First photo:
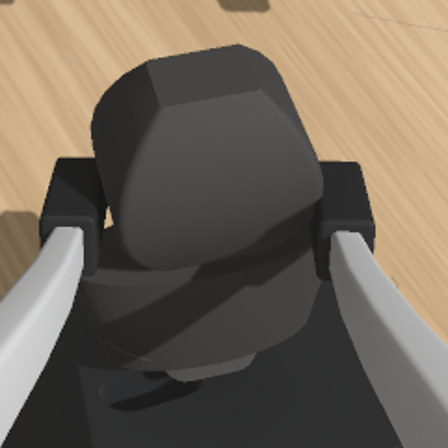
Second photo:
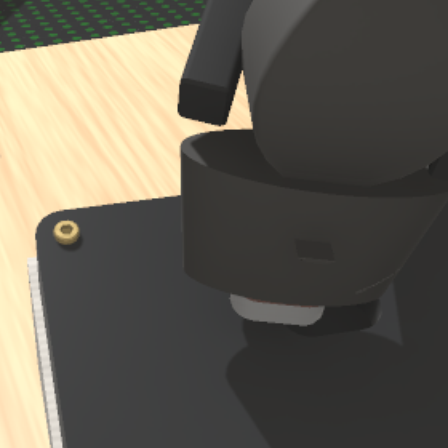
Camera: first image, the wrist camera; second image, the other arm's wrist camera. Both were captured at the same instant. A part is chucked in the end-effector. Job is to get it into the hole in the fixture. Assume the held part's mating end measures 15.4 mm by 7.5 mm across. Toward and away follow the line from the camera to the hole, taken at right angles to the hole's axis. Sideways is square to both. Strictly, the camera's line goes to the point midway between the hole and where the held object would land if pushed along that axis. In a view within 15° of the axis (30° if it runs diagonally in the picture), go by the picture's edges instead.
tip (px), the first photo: (209, 358)
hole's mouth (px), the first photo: (152, 382)
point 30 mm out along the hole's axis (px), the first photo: (153, 230)
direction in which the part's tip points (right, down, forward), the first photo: [0.02, 0.71, 0.71]
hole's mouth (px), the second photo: (330, 308)
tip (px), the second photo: (275, 307)
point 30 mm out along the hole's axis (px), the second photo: (370, 193)
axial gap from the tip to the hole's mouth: 2.1 mm
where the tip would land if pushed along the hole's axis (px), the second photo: (273, 313)
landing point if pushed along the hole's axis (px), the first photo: (208, 367)
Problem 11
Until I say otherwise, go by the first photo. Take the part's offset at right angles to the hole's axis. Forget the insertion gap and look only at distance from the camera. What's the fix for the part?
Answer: Move it toward the camera.
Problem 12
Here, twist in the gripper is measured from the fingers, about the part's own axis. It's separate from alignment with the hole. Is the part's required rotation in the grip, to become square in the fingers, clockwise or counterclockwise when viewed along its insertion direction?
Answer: Clockwise
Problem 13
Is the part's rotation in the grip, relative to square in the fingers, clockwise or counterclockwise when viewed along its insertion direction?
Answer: Counterclockwise
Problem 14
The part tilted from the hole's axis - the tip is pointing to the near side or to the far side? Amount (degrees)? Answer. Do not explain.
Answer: far side, 13.0 degrees
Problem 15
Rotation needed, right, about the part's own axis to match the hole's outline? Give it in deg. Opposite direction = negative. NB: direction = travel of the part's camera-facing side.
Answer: 12.1
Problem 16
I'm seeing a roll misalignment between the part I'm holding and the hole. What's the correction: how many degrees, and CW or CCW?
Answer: 12.1° CCW
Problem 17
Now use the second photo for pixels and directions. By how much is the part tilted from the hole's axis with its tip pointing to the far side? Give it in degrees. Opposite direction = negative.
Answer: -13.2
